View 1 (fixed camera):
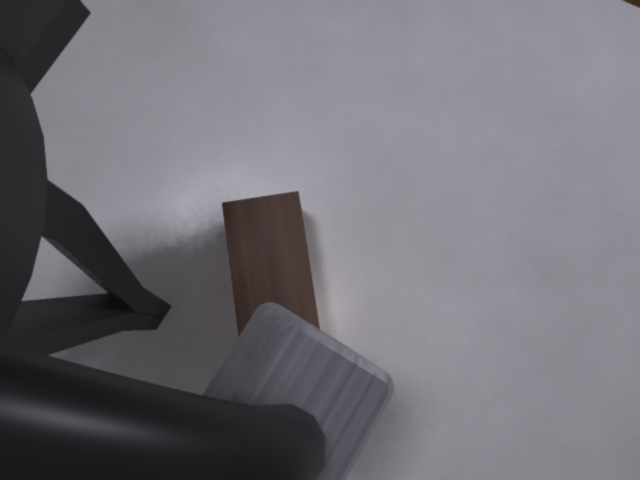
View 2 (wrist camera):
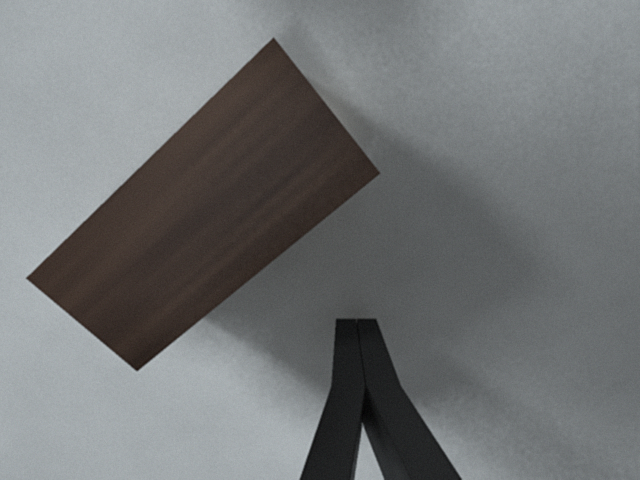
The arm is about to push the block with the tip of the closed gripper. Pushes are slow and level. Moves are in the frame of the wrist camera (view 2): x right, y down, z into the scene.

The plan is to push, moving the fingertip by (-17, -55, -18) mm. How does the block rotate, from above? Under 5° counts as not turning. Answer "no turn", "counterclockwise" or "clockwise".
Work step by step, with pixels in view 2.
The push goes from (355, 338) to (284, 109).
In view 2, it goes mostly up.
The center of mass is at (216, 209). Projected to the push's height, it's at (226, 201).
The push's line passes right of the center of mass.
Pushing up, right of the center of mass, turns it counterclockwise.
Answer: counterclockwise
